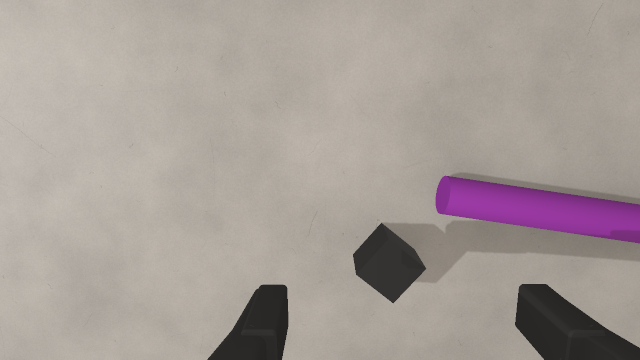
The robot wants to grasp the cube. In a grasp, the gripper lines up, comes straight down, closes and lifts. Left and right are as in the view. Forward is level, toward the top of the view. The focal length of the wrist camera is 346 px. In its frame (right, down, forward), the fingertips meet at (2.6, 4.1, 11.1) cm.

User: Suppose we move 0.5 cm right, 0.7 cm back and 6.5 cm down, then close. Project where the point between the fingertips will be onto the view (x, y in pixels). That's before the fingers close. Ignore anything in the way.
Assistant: (385, 247)

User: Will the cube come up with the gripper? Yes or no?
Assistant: Yes

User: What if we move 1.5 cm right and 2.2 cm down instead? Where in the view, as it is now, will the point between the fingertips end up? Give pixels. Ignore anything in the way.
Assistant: (429, 274)

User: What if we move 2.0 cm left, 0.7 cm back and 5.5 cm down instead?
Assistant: (334, 255)
